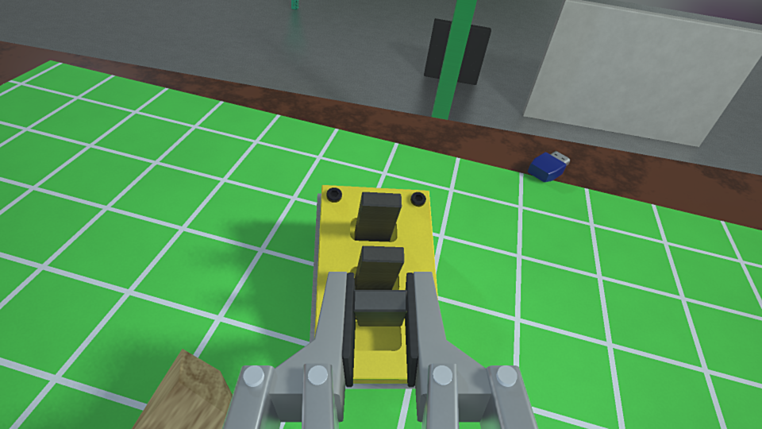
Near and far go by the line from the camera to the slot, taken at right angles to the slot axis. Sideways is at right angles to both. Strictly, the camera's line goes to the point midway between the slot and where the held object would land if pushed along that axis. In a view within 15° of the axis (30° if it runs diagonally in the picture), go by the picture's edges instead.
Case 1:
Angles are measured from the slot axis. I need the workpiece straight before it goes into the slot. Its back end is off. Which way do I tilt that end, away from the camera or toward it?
Away from the camera.
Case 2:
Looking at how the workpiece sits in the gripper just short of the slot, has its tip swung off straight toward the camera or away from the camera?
Its tip has swung 11° away from the camera.
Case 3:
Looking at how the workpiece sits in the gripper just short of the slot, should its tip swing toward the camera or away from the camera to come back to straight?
Its tip should swing 11° toward the camera.
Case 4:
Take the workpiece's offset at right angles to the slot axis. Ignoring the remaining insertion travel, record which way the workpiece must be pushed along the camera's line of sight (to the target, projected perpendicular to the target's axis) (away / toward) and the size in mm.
Toward, 1.6 mm
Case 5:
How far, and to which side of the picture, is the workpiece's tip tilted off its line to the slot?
3° to the right
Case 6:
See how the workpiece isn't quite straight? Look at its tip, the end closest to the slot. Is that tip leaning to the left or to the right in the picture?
Right
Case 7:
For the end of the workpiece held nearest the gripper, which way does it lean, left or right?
left
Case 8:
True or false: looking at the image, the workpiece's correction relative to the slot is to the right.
True
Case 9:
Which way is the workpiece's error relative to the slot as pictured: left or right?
Left
